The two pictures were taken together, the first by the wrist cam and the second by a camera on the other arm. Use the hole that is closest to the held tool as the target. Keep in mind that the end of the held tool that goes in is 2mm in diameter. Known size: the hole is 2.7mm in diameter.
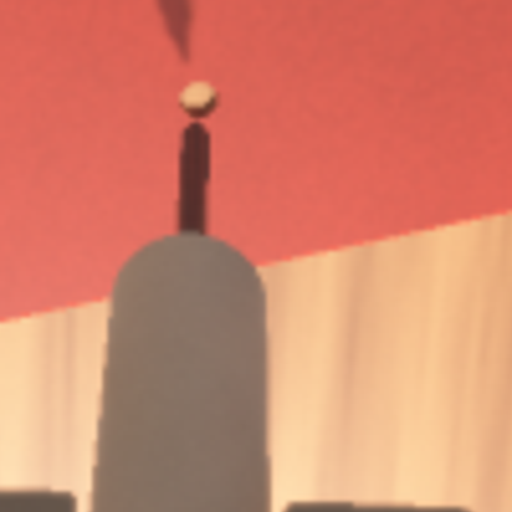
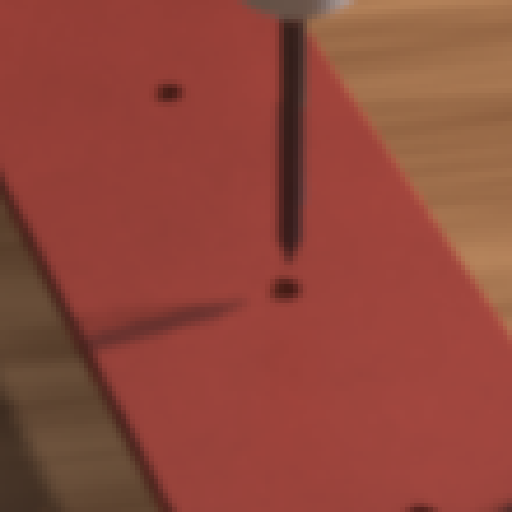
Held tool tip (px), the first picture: (196, 121)
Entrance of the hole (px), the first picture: (199, 100)
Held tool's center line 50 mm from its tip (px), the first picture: (181, 478)
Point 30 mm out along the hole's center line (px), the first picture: (264, 284)
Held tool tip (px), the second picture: (289, 263)
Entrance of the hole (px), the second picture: (283, 289)
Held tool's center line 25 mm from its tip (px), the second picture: (293, 16)
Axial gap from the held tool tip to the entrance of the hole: 2.9 mm
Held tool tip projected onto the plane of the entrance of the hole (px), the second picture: (289, 293)
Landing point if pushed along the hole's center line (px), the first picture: (190, 105)
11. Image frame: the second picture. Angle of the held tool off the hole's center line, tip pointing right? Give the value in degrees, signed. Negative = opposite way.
-1
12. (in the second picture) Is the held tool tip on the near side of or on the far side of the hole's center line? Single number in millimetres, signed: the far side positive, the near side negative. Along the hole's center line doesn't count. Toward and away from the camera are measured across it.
-0.5
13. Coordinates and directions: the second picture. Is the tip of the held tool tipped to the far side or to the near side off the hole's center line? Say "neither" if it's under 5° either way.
Far side
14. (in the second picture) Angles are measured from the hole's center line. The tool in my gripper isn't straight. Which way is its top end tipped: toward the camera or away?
Toward the camera.
